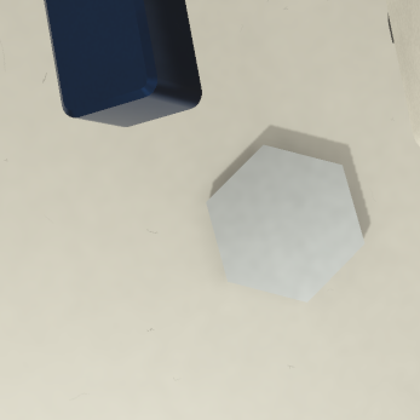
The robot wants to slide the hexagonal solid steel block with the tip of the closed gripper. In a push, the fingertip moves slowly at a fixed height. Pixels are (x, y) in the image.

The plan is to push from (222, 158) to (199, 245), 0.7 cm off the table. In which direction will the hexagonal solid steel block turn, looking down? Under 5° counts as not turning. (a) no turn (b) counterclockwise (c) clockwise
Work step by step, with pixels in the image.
In the image, it goes mostly down.
The center of mass is at (284, 224).
The push's line passes left of the center of mass.
Pushing down, left of the center of mass, turns it counterclockwise.
Answer: b
